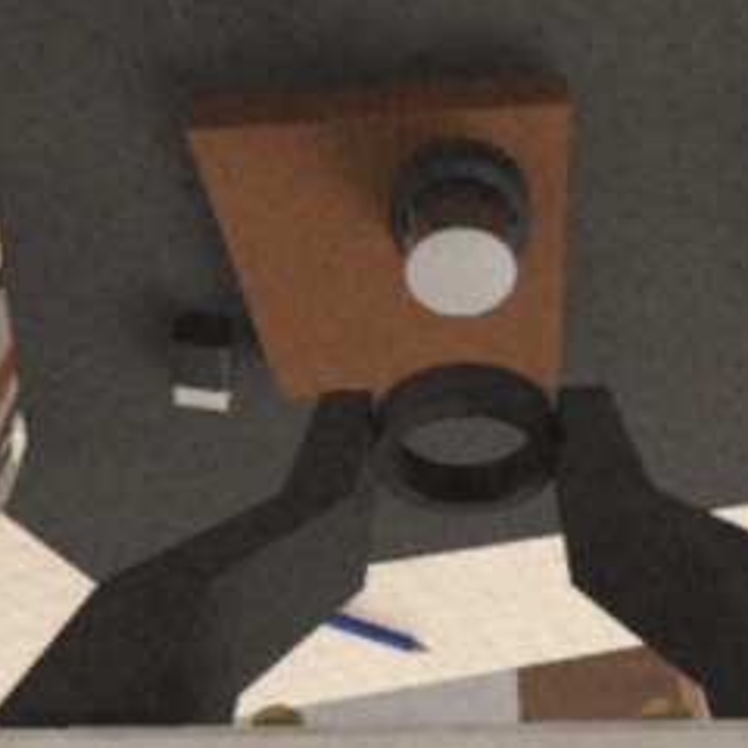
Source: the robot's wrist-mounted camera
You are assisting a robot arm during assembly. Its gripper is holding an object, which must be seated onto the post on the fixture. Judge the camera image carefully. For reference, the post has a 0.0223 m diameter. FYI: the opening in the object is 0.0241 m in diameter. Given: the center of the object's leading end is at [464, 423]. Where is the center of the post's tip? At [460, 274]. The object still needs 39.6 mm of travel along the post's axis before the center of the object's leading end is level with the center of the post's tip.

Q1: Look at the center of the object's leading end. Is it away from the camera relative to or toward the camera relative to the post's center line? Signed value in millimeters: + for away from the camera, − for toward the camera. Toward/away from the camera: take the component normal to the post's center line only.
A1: 0.0
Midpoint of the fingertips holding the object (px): [464, 435]
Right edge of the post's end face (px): [515, 273]
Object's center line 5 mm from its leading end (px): [465, 445]
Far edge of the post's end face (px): [461, 315]
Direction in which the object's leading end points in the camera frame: [-0.01, -0.79, 0.61]
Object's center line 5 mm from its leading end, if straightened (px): [465, 445]
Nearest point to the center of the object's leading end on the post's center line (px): [463, 423]
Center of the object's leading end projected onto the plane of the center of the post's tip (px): [461, 274]
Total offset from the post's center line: 0.3 mm
